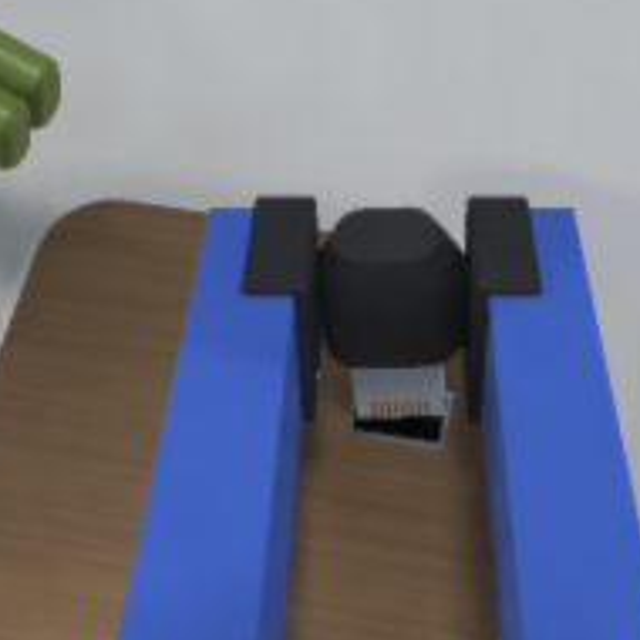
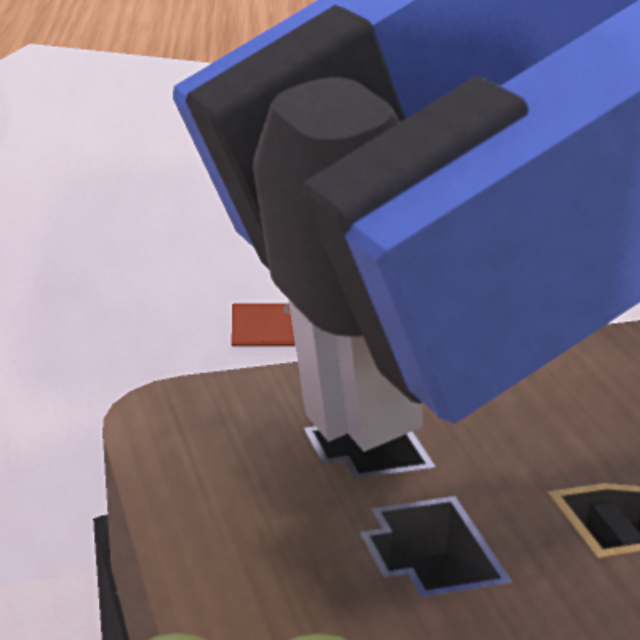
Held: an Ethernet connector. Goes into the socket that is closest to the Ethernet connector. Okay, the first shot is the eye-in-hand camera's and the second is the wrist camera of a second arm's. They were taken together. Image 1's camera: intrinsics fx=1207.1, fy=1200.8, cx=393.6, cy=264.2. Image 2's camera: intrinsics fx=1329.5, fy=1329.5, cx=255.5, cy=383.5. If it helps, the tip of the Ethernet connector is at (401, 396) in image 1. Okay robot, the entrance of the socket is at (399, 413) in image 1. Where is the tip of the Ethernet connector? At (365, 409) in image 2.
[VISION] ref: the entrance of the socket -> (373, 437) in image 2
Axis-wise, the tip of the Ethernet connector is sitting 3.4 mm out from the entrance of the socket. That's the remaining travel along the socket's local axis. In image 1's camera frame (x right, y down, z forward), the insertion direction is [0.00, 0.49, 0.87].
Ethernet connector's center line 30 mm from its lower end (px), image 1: (387, 253)
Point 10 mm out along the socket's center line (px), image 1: (400, 383)
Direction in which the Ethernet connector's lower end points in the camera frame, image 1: [0.06, 0.64, 0.77]
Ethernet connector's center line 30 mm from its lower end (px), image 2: (335, 143)
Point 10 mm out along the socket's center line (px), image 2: (378, 351)
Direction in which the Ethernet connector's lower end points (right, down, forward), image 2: [0.14, 0.79, 0.60]
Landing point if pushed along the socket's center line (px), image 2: (364, 438)
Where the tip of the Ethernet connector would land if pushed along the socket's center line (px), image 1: (401, 406)
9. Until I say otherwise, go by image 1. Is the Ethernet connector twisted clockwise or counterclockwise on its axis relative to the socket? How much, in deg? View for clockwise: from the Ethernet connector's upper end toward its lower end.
Counterclockwise, 10 degrees
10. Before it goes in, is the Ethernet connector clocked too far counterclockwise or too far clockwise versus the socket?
counterclockwise
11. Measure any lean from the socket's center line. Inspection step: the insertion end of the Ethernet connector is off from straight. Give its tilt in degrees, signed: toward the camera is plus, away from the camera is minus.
10°
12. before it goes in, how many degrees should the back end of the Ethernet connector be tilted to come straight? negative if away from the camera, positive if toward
+10°
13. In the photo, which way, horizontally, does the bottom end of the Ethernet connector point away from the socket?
Right
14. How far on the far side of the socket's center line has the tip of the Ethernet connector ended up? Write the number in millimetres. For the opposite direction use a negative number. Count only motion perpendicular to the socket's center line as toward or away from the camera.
1
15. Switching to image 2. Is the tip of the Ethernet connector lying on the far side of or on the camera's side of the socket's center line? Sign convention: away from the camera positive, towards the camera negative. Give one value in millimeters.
0
